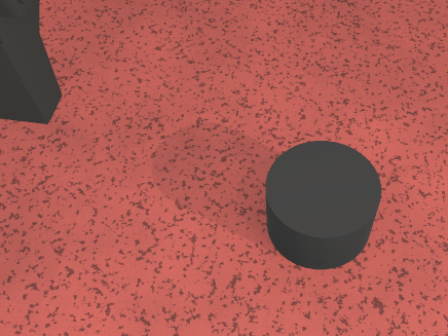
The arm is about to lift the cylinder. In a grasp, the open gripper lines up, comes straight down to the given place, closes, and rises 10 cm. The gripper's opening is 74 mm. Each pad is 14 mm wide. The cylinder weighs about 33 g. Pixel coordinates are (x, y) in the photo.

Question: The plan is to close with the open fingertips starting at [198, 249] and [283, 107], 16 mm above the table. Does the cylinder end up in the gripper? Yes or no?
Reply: No
